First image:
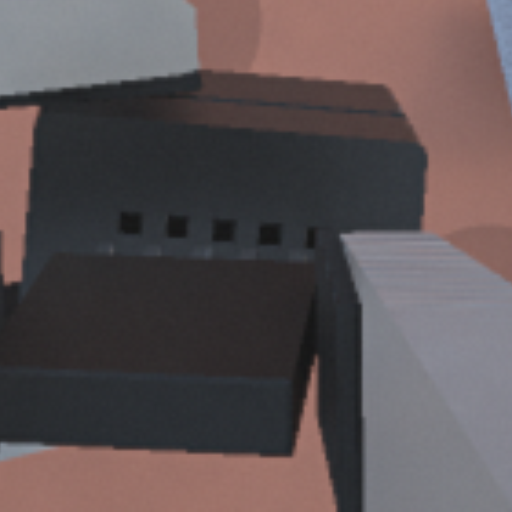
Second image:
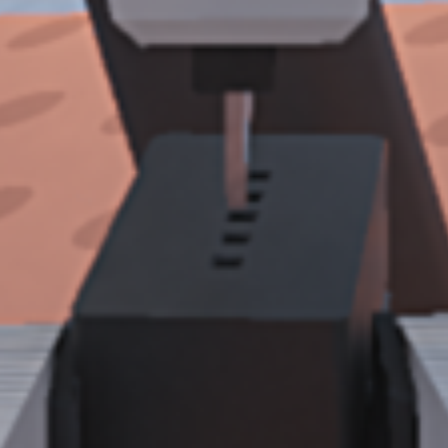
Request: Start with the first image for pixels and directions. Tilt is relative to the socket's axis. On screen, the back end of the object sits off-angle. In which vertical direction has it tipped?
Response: Down

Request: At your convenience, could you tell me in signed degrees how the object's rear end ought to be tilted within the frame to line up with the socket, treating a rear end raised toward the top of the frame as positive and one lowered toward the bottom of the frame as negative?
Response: +1.6°

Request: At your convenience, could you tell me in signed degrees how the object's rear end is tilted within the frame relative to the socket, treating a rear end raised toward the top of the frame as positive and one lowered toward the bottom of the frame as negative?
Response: -1.6°

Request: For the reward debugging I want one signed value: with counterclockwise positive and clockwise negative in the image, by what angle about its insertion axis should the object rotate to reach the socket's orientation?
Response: -5.2°

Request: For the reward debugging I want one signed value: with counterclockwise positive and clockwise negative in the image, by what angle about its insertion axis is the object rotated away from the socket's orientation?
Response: 5.2°

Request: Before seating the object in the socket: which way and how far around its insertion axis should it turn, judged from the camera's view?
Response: clockwise 5.2°

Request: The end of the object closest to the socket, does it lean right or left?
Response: It leans right.

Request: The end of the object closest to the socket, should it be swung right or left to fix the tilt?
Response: It should be swung left.

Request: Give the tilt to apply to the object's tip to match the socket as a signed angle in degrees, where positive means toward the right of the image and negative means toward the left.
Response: -8.9°

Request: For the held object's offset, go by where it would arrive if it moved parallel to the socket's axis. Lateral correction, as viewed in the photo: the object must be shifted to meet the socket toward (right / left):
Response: Right

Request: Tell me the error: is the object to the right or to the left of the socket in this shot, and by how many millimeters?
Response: To the left, 2 millimeters

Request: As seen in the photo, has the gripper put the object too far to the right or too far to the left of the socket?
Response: It has put it too far to the left.
